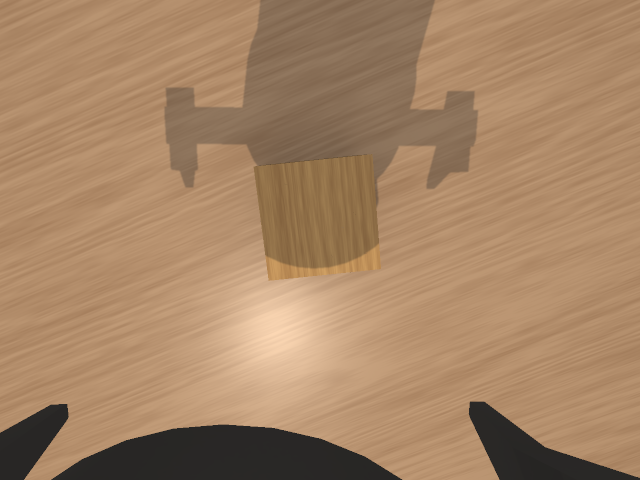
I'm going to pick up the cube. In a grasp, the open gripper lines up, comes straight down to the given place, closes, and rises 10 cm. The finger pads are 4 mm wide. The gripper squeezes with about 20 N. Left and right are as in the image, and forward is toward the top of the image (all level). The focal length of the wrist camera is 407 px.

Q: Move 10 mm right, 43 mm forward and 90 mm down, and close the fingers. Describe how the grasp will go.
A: It's held firmly, and lifts cleanly.

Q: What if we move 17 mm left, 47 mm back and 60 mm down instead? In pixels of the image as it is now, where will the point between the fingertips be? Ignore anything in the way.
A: (246, 423)

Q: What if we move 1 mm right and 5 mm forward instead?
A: (274, 392)
